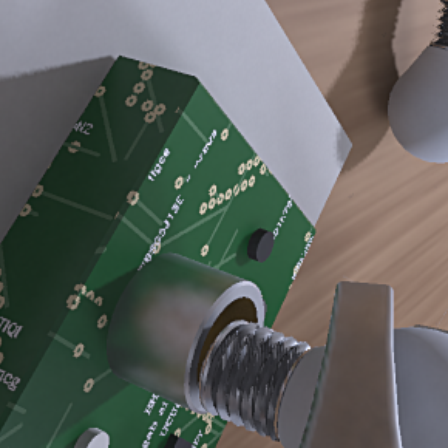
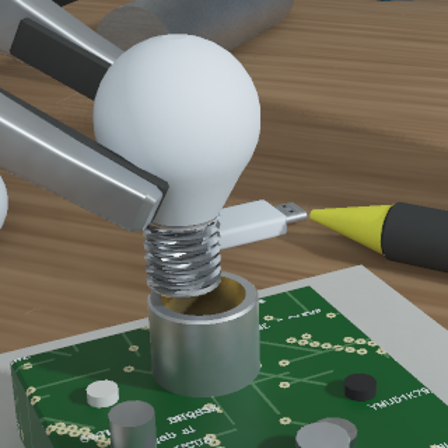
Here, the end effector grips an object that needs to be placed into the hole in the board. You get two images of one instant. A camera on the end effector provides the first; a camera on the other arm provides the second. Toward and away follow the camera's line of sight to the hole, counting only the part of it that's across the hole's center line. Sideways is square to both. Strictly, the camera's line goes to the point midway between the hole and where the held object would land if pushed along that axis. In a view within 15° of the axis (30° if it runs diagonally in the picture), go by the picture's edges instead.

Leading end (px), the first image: [225, 364]
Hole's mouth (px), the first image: [228, 347]
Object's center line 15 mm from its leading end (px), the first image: [326, 405]
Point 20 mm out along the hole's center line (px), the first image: [361, 403]
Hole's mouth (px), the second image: [203, 294]
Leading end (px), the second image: [183, 282]
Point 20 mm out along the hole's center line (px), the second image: [197, 174]
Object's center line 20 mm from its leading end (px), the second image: [179, 161]
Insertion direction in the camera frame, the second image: [0.02, 0.94, 0.35]
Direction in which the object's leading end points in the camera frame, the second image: [0.01, 0.94, 0.33]
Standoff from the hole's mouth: 1.7 mm
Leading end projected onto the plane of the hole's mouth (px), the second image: [184, 292]
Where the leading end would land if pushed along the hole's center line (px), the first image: [214, 359]

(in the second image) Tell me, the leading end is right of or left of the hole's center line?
Left

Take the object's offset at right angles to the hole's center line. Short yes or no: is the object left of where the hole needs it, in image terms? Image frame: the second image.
Yes

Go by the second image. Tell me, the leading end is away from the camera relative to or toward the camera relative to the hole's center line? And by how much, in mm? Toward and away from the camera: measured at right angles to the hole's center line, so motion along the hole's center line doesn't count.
1.1 mm away

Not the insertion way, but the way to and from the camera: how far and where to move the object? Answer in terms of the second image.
1.1 mm closer to the camera

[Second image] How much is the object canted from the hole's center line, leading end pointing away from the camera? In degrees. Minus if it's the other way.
-1

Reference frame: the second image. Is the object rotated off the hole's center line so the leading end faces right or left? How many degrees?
1° left

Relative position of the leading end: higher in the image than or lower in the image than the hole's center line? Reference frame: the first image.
Lower

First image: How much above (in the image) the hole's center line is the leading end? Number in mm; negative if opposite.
-2.0
